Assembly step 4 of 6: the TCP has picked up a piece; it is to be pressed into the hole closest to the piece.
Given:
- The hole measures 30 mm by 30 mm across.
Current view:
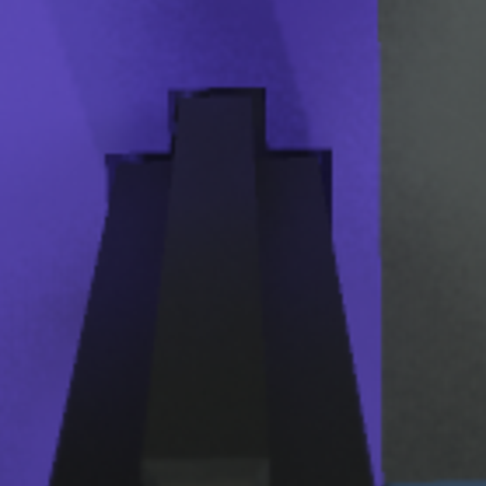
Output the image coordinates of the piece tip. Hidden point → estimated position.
[218, 190]
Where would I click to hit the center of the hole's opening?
[219, 197]
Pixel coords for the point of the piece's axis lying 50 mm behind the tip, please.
[216, 330]
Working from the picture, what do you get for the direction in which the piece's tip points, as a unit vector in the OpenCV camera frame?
[0.03, -0.24, 0.97]
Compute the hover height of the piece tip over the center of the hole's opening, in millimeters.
1 mm
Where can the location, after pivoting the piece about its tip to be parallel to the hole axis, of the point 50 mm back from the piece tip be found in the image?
[216, 330]
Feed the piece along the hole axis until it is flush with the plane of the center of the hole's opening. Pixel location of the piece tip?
[218, 187]
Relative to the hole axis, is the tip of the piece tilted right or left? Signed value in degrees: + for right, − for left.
0
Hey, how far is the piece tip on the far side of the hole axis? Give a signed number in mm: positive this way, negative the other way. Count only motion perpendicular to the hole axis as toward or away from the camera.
-1
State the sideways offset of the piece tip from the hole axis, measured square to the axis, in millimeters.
1 mm
